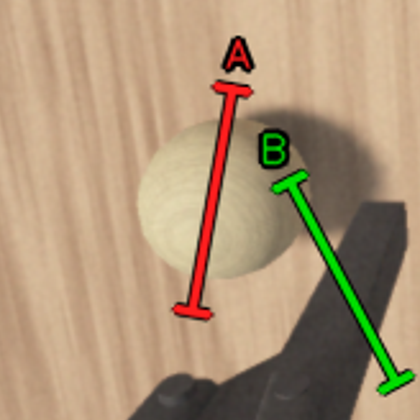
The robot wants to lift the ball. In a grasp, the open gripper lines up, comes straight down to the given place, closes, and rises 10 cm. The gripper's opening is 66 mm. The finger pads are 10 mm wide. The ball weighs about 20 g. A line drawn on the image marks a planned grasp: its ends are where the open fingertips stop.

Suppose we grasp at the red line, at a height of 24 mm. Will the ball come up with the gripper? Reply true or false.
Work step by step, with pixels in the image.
Open fingertips: (192, 311) and (232, 89)
Way in: clear.
The fingers overlap it by 16 mm from their tips.
Width at the pads: 38 mm
Once gripped, the pads press on it about 10° from head-on.
Weight: about 20 g
Center of mass: (226, 197), 2 mm horizontally from the middle of where it's gripped
The pads can hold that.
Answer: true
